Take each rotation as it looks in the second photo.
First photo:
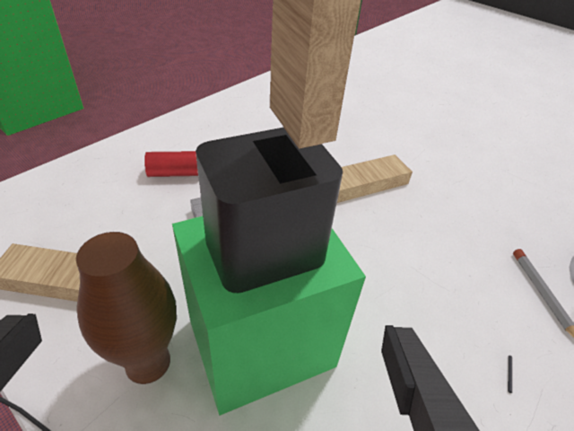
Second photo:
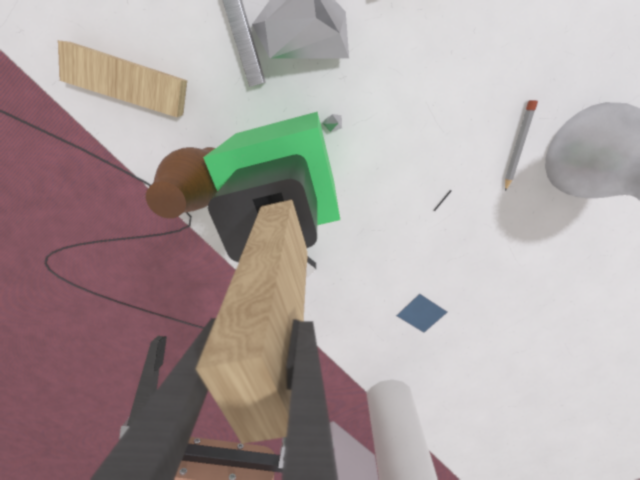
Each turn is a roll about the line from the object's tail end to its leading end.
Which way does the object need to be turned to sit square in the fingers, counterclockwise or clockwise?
clockwise
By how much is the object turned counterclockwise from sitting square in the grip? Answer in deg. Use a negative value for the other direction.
+15.4
